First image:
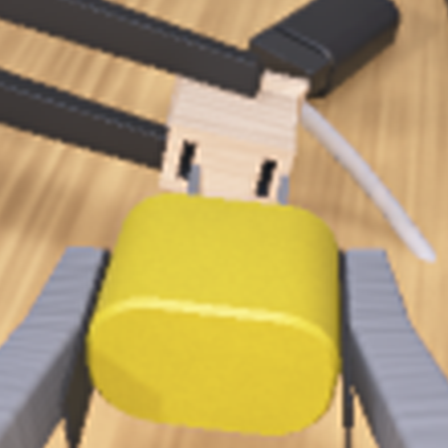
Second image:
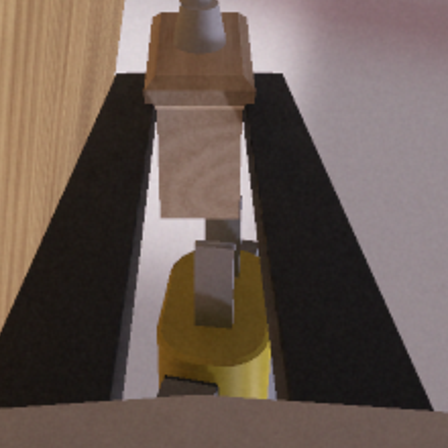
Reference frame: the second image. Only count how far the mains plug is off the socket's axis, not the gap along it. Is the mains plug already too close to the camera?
No
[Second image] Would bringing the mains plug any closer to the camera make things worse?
No
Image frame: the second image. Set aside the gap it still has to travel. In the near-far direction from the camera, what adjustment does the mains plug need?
Move it nearer the camera.
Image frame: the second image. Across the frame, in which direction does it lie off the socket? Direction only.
right
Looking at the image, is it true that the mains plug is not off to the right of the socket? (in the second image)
No
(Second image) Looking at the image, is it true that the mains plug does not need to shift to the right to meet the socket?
Yes
